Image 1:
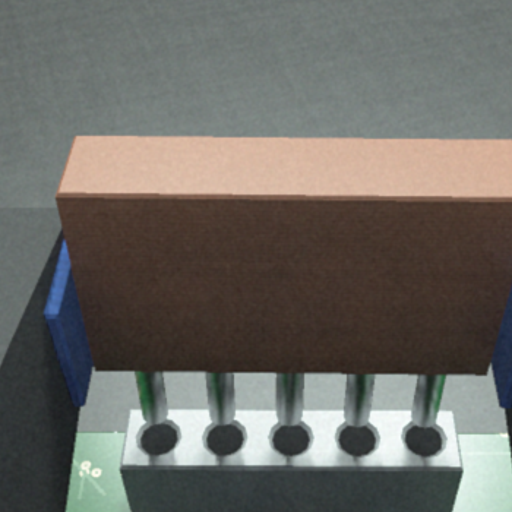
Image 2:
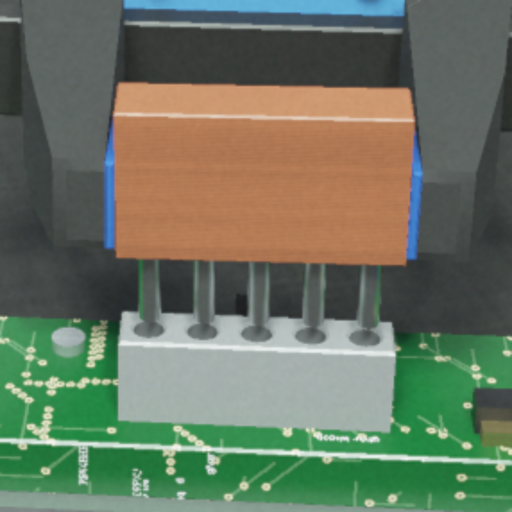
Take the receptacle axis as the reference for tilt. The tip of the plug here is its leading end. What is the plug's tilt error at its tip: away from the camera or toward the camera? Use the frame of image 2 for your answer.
The tip is off by 2° away from the camera.
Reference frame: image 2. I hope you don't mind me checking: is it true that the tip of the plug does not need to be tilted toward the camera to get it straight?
No
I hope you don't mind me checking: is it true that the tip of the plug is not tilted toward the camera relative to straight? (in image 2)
Yes
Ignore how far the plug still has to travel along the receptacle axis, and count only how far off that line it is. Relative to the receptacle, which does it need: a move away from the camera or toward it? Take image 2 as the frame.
away
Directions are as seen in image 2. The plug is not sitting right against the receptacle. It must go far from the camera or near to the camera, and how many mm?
Far from the camera, by 1.2 mm.
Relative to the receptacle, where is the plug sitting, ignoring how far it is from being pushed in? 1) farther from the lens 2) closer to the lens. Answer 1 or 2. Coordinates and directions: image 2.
2
